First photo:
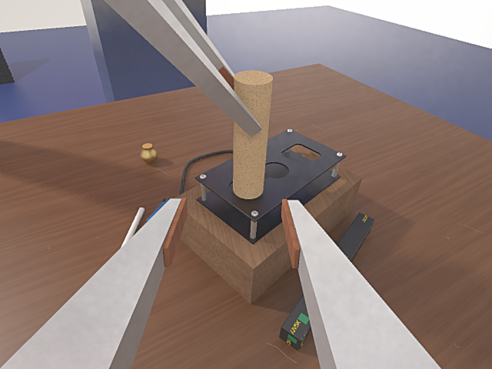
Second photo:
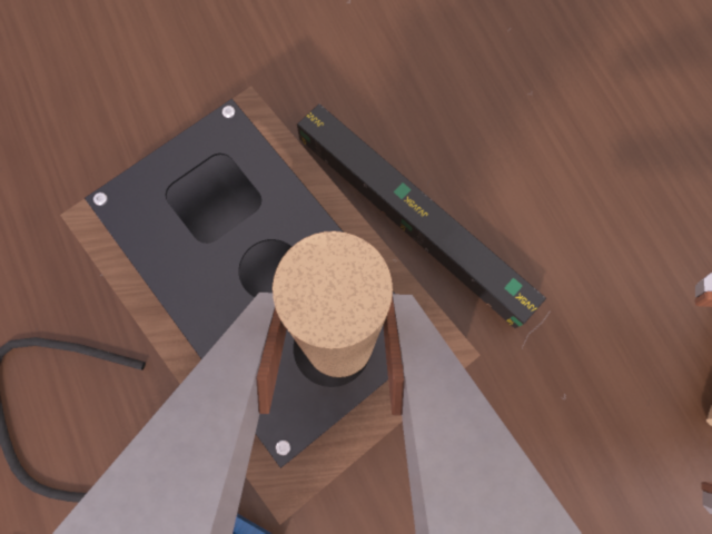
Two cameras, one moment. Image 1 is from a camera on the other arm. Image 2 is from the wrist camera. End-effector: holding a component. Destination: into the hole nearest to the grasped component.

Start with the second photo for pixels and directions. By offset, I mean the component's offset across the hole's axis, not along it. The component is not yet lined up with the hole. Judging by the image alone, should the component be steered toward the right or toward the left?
Toward the left
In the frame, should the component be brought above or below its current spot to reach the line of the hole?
Below
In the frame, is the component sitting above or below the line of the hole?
Above
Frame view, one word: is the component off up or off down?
up
